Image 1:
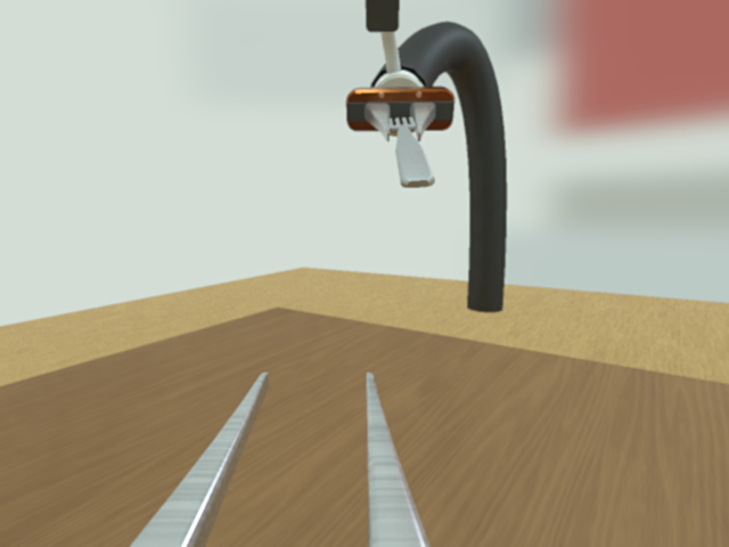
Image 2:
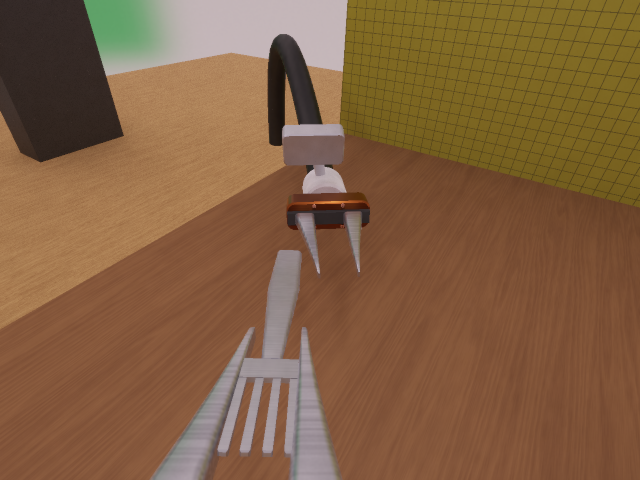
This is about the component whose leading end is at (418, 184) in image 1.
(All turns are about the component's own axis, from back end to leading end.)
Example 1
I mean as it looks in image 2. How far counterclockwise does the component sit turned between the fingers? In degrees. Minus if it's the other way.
-3
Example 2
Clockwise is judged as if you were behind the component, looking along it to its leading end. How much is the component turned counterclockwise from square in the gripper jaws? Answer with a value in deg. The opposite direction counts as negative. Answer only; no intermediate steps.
-3
